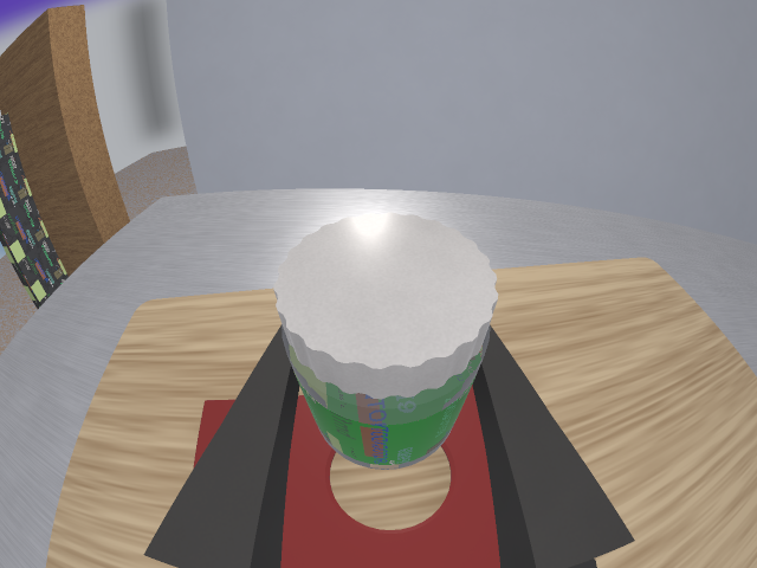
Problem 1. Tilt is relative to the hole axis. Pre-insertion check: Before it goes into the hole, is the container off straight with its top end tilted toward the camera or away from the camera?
Its top end is tilted 5.5° toward the camera.
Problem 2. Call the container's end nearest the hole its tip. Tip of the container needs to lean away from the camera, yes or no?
No
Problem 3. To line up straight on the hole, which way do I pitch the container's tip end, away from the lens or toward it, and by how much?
Toward the lens, 5.5°
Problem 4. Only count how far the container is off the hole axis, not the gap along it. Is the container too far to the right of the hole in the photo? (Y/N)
N
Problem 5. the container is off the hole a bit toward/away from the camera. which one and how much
away, 13 mm
